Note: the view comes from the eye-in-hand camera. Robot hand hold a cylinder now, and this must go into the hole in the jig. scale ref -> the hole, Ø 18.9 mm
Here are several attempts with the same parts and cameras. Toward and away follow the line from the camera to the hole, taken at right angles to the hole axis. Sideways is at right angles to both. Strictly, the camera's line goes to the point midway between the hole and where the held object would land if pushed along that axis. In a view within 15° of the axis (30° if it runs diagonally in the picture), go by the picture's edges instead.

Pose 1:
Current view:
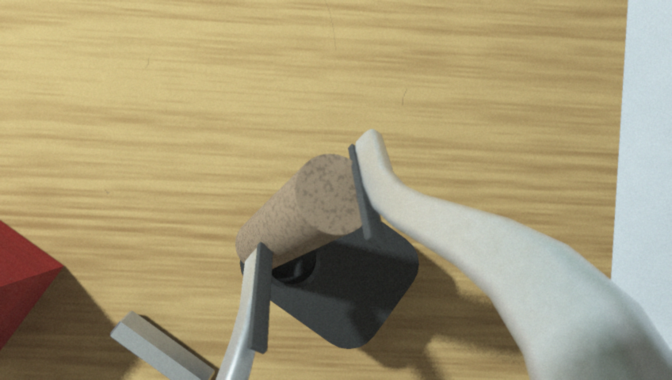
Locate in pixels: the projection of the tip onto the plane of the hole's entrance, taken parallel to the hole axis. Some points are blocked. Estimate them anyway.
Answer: (265, 240)
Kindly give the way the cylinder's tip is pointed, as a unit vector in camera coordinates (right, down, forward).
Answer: [-0.39, 0.27, 0.88]
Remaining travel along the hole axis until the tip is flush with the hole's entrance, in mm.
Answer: Hard to tell from nearly end-on: probably 7 to 26 mm. A side view would help.

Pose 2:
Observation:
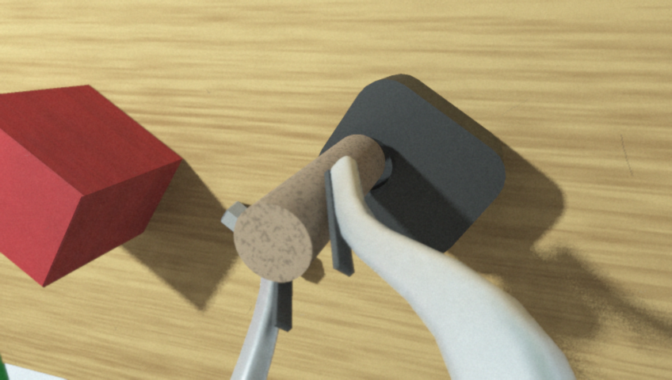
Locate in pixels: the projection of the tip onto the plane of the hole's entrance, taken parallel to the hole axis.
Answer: (364, 155)
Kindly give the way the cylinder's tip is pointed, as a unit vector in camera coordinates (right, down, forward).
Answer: [0.32, -0.32, 0.89]
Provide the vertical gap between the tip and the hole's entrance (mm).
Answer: 8.0 mm

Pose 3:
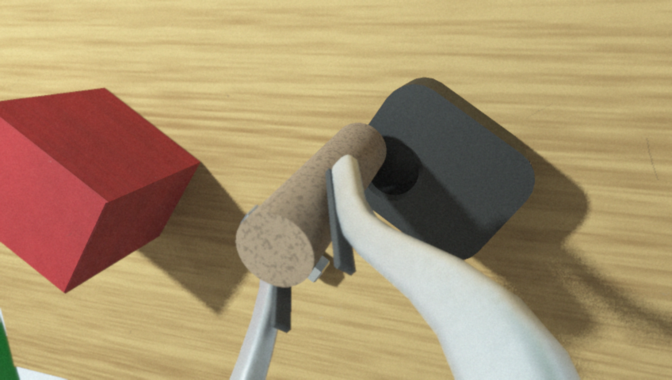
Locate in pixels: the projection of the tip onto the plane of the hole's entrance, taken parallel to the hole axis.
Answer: (366, 143)
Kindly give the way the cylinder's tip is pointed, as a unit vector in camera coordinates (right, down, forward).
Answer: [0.31, -0.40, 0.86]
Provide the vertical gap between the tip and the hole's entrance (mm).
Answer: 9.8 mm

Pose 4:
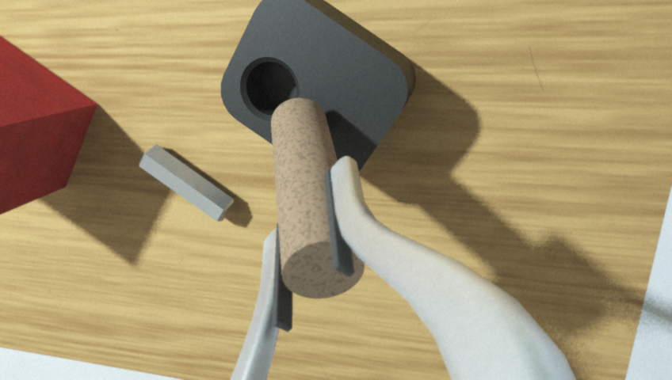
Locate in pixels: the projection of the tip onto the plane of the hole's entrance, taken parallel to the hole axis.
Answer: (305, 118)
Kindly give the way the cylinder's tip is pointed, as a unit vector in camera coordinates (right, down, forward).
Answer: [-0.15, -0.61, 0.78]
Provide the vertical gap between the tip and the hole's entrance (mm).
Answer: 7.2 mm

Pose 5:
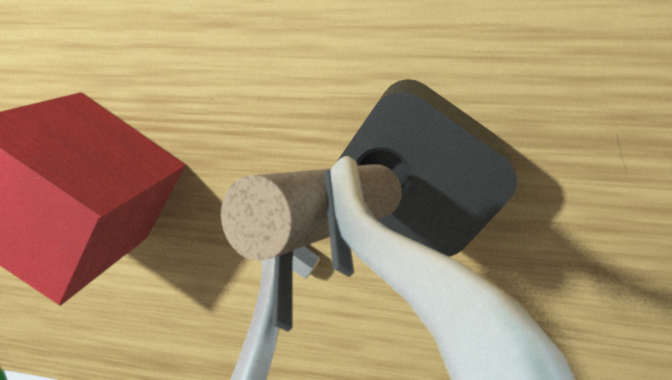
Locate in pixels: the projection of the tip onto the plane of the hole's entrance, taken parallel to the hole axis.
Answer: (381, 175)
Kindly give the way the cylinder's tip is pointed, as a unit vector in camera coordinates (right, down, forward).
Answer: [0.46, -0.08, 0.89]
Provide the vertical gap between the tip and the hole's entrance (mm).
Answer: 16.1 mm

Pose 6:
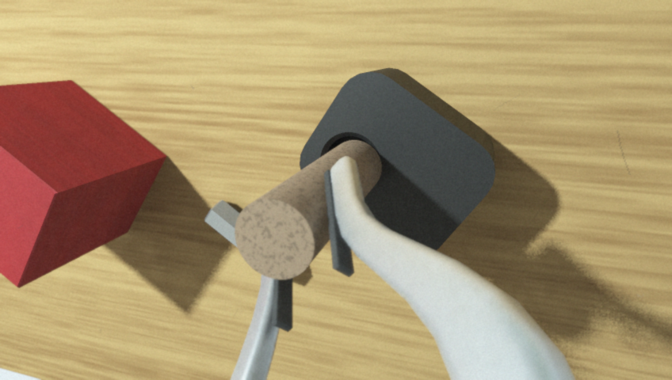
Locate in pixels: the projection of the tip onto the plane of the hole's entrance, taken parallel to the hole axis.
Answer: (355, 166)
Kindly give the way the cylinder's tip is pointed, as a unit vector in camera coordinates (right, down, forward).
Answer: [0.29, -0.28, 0.91]
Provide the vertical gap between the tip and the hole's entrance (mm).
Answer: 0.2 mm

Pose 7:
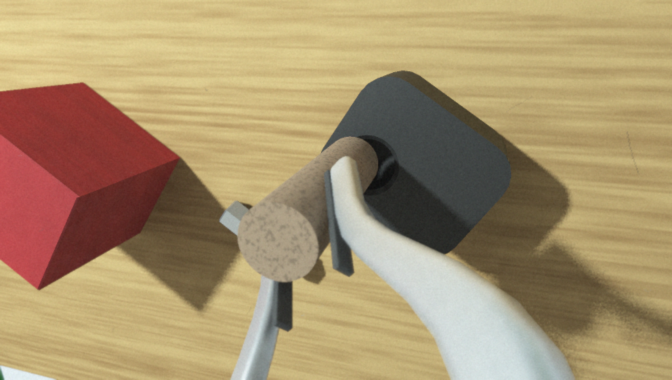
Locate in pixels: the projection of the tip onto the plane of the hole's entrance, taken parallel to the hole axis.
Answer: (355, 159)
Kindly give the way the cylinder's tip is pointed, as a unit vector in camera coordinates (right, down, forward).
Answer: [0.26, -0.31, 0.91]
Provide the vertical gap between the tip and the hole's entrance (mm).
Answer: 5.0 mm

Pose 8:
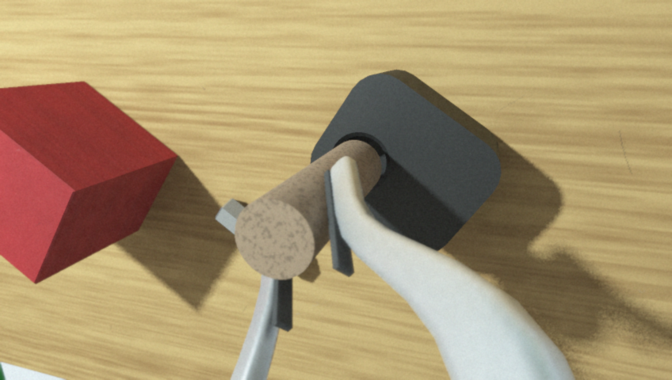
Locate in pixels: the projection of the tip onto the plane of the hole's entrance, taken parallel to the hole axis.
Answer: (359, 162)
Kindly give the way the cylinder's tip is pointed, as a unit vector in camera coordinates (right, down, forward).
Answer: [0.29, -0.28, 0.91]
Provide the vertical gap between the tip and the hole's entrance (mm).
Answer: 5.8 mm
